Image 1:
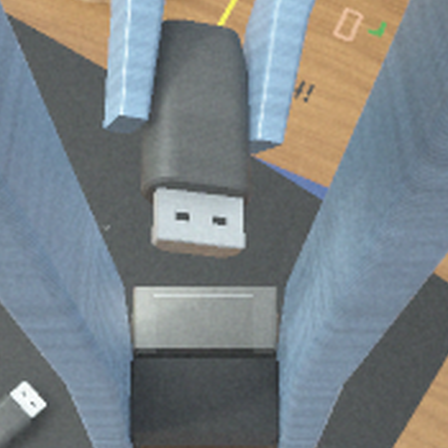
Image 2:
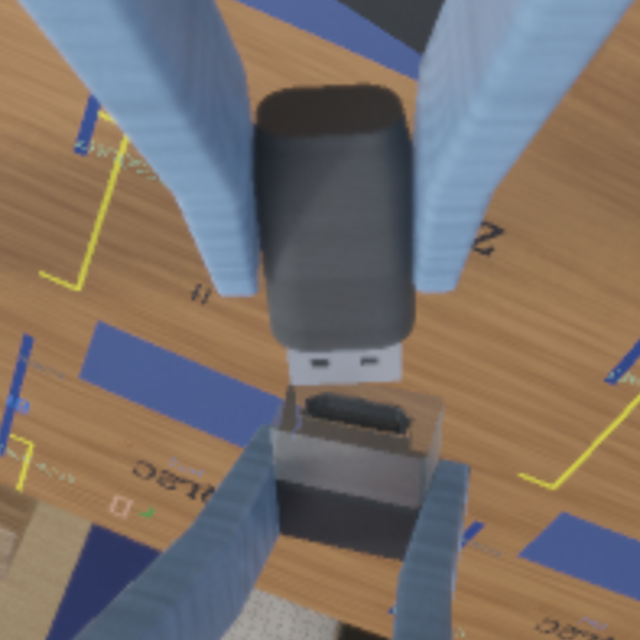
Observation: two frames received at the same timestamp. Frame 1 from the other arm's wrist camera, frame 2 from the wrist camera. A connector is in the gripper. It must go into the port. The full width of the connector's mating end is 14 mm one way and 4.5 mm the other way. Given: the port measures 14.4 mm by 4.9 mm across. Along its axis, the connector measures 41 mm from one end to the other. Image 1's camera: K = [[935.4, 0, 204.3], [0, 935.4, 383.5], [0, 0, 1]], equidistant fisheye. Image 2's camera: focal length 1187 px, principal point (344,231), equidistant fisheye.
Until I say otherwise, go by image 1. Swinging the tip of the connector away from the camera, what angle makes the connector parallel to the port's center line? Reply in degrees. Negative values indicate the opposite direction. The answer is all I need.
-5
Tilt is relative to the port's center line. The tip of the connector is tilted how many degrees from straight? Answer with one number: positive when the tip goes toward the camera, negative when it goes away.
-5°
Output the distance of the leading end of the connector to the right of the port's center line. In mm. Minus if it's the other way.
-1.2
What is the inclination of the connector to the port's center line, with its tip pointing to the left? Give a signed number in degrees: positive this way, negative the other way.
-1
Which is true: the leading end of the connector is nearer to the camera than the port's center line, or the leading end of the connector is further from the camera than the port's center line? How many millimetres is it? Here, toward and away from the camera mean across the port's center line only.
1.4 mm nearer
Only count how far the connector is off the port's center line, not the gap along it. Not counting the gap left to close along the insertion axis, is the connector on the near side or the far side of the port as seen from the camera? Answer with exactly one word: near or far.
near
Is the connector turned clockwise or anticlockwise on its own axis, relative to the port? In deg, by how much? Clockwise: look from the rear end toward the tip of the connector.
17° anticlockwise
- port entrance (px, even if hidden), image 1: (204,303)
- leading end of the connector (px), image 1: (197,249)
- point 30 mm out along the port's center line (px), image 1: (204,142)
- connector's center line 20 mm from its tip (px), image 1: (196,138)
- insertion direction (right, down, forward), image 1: [0.00, 0.94, -0.35]
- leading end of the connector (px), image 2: (345,371)
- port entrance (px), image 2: (358,413)
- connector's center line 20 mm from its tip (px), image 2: (338,256)
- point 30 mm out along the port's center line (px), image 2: (356,232)
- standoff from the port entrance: 8.6 mm
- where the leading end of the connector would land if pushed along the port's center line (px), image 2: (346,418)
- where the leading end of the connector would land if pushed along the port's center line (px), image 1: (196,299)
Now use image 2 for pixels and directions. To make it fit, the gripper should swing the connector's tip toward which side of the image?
Left
